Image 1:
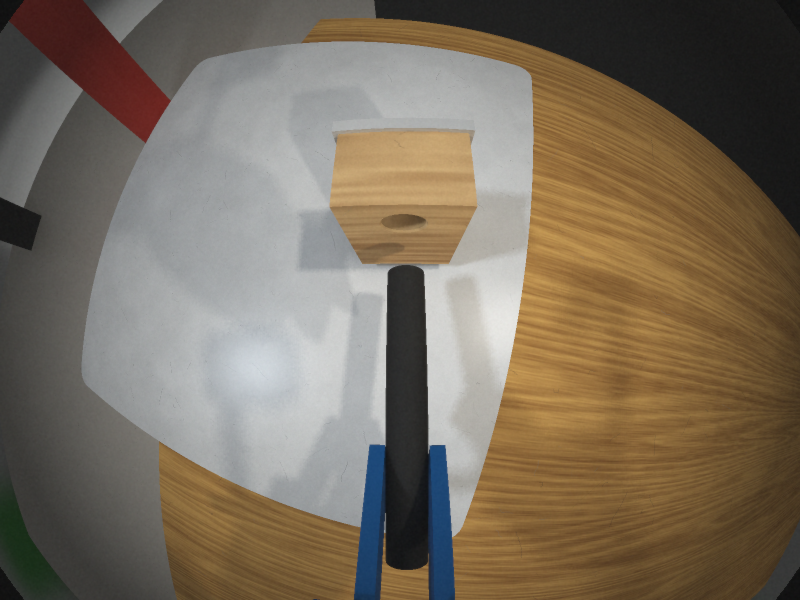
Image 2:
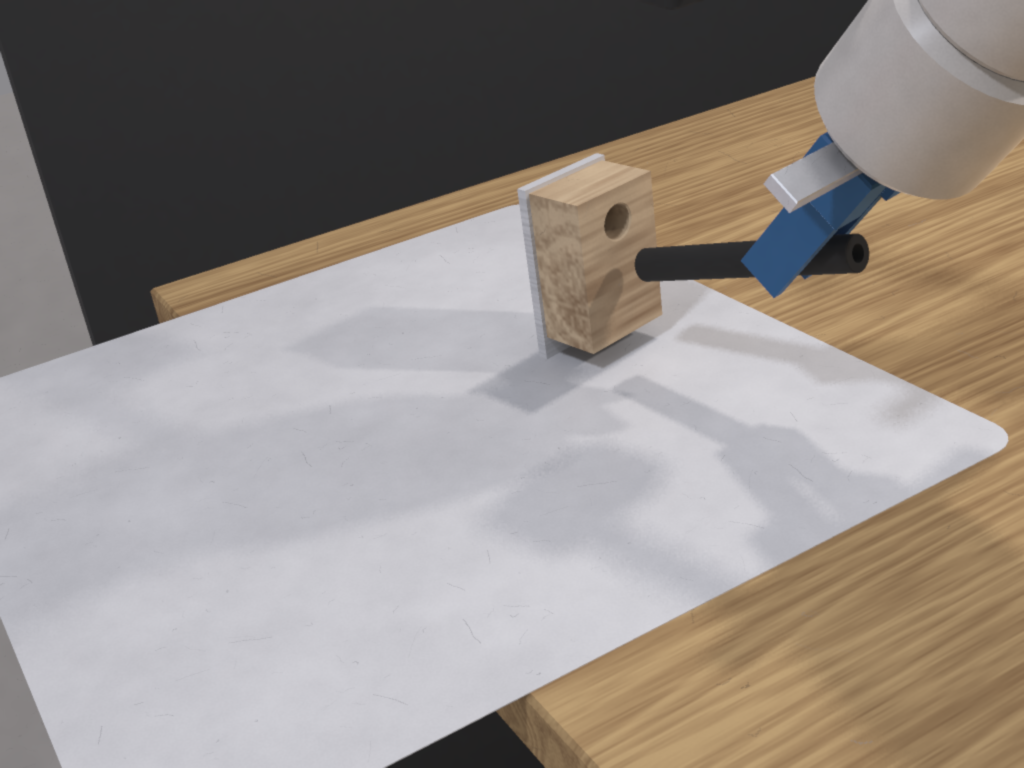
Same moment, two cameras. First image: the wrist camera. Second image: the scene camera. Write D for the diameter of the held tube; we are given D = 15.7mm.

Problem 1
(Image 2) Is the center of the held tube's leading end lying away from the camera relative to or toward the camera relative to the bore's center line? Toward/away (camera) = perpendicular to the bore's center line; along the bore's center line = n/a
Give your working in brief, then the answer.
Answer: Image 2: tip at [646, 264], bore at [617, 221]
Image 1: tip at [405, 274], bore at [403, 224]
Let g be the gap along the axis, d the offset away from image 2's camera, and s the offset downward in image 2
s ≈ 15.6 mm
In image 2 it looks 18.0 mm out along the axis: 0.75 g + 0.66 d - 0.01 s = 18.0
In image 1 it looks 1.0 mm across the axis (right is positive): 0.87 d - 0.5 s = 1.0
Solving: g = 15.3 mm, d = 10.1 mm
Answer: Away

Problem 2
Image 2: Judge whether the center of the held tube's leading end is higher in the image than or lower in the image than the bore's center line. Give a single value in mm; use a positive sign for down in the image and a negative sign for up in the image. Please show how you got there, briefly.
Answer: Tip at [646, 264], bore at [617, 221]
Gap along the axis ≈ 15.4 mm
Pushed straight in, it lands at [622, 257]
Its miss has a component of 33.6 px down in the image
Scale that way ≈ 2.15 px/mm
Offset = 33.6 / 2.15 = 15.6 mm
Answer: 15.6

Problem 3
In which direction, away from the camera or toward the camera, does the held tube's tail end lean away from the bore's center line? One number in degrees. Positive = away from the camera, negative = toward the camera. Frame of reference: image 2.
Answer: -7

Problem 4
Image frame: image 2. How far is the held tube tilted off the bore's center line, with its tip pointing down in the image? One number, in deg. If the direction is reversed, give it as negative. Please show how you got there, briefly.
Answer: Tip at [646, 264]
50 mm back along its center line: [728, 260]
If it were straight, that would be at [731, 289]
The difference has a component of 26.8 px up in the image
At about 2.31 px/mm, that's 26.8 / 2.31 = 11.6 mm
Its tail end leans asin(11.6 / 50) = 13° that way, so its tip points down in the image
Answer: 13
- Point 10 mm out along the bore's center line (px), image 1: [403, 248]
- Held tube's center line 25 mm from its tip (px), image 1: [406, 330]
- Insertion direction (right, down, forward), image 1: [0.01, -0.99, 0.14]
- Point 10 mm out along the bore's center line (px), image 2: [633, 226]
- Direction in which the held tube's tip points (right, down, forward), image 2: [-0.63, -0.03, 0.78]
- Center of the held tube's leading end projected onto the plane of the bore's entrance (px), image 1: [405, 240]

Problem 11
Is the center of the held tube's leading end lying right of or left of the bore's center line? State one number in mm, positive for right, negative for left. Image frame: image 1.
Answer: 0.9

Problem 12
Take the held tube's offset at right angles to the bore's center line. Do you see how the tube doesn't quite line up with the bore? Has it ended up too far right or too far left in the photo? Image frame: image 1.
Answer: It's ended up too far right.
